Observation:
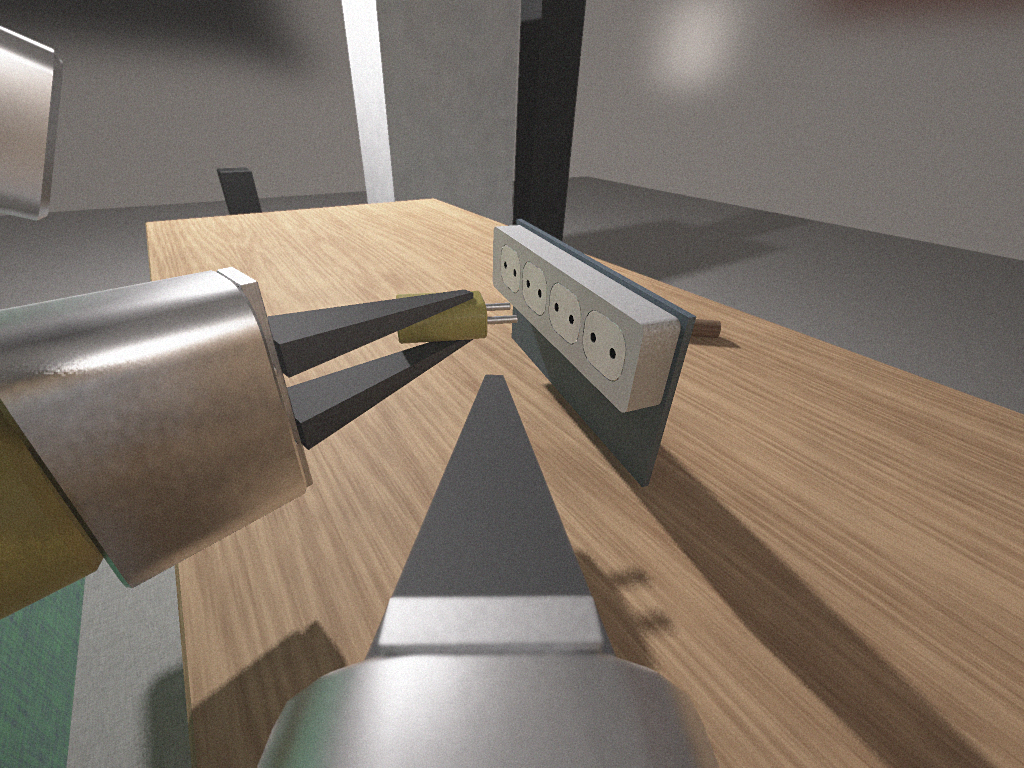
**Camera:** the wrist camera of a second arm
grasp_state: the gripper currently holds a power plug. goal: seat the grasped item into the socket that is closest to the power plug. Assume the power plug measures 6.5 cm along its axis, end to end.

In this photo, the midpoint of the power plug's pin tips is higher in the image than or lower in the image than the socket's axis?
Higher
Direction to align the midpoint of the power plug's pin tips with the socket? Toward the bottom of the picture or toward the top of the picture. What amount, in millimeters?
4 mm down
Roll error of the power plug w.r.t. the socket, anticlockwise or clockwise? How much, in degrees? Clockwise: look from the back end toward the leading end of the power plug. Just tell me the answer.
0.8° anticlockwise
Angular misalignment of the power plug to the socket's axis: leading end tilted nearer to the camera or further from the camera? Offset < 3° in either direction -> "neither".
Nearer
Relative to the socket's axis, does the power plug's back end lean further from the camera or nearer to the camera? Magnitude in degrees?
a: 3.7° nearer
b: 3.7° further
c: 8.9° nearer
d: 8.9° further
d
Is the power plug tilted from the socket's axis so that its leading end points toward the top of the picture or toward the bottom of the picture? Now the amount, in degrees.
4.1° down
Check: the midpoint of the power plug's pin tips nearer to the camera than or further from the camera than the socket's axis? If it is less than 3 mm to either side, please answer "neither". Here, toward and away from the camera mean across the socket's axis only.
neither
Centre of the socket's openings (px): [563, 313]
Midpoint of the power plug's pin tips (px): [513, 312]
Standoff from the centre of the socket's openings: 32 mm
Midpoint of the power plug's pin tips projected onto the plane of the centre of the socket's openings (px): [563, 306]
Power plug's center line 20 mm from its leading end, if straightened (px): [480, 316]
